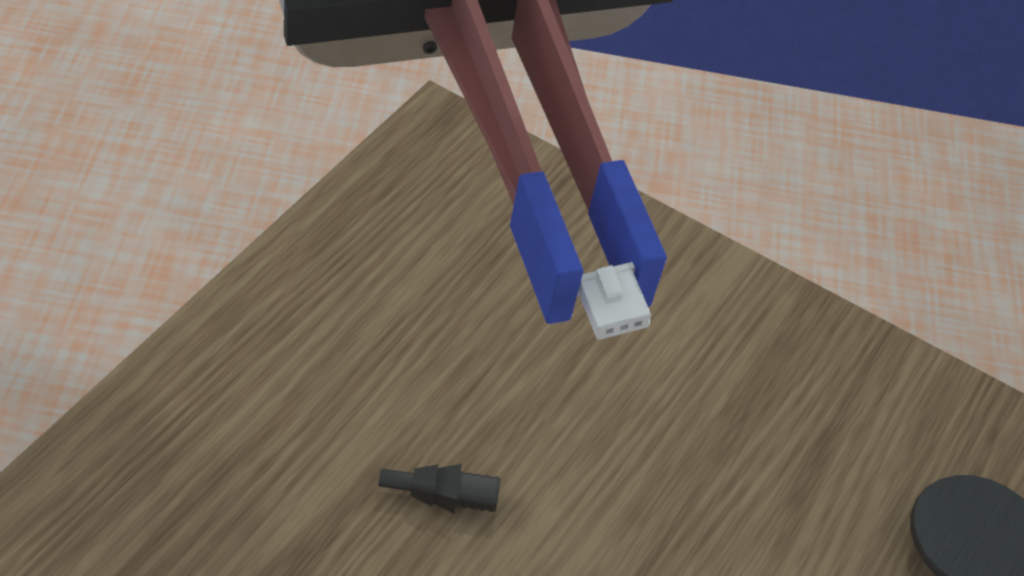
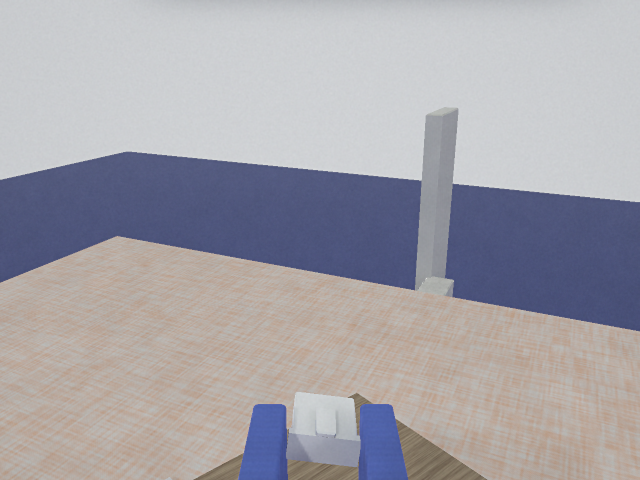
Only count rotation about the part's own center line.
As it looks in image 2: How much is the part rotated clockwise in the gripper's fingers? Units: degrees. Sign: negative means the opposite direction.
7.7
